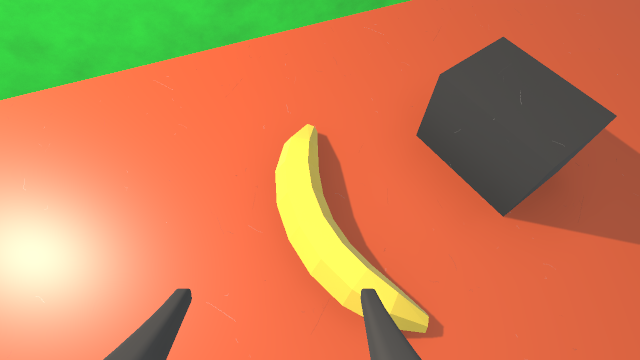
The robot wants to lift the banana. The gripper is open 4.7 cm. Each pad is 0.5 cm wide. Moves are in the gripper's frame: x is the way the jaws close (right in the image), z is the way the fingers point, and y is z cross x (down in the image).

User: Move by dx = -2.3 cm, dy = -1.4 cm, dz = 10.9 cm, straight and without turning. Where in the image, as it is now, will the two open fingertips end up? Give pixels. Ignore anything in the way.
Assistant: (207, 145) and (295, 146)

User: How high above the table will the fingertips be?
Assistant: 3.6 cm

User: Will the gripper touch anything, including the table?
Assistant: No.

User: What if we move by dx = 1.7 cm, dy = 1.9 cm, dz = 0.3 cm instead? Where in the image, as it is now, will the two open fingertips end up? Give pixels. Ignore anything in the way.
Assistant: (256, 341) and (411, 341)

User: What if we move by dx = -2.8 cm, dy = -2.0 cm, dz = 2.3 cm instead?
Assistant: (116, 197) and (266, 197)

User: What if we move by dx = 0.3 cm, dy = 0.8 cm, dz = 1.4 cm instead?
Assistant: (217, 287) and (364, 287)

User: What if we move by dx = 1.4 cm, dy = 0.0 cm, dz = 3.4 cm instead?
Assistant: (260, 236) and (389, 237)

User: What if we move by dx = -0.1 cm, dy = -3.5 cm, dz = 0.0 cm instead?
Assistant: (173, 175) and (364, 176)
